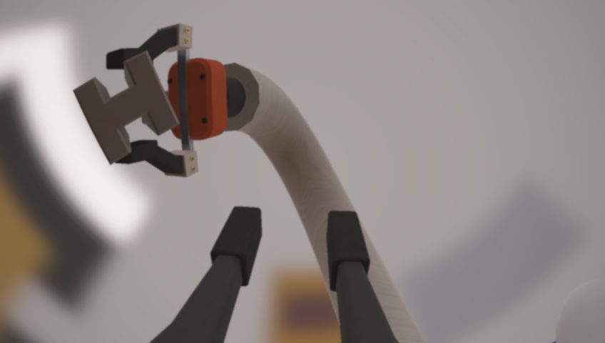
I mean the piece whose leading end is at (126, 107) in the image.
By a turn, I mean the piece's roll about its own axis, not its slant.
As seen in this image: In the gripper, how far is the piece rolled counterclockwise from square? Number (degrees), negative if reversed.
22
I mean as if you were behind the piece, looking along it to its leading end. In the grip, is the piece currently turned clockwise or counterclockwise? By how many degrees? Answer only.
clockwise, 22°
